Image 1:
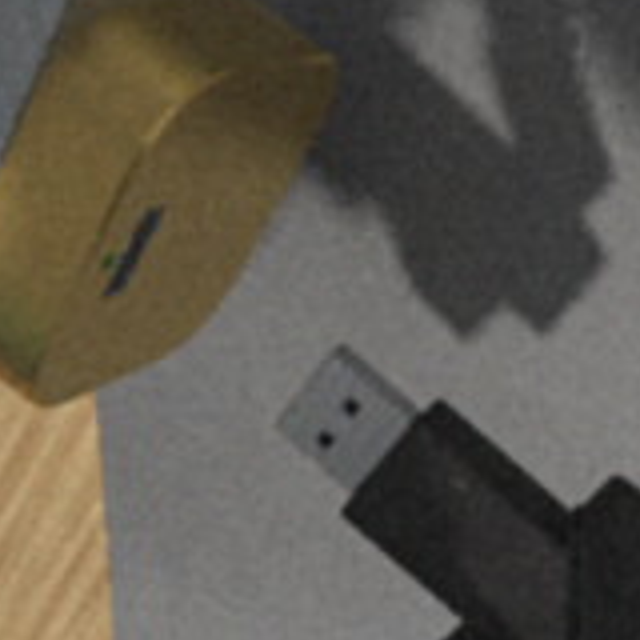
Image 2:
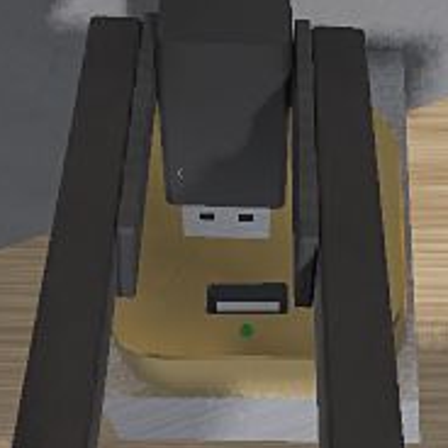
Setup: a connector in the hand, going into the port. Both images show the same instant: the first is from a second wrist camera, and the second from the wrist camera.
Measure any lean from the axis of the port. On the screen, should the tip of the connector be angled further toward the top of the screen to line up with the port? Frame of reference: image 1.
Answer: No
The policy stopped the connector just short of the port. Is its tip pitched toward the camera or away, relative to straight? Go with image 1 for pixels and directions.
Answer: Its tip is pitched toward the camera.
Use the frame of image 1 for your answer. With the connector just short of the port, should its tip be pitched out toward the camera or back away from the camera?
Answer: Back away from the camera
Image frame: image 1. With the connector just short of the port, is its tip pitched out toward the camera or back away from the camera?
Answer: Out toward the camera
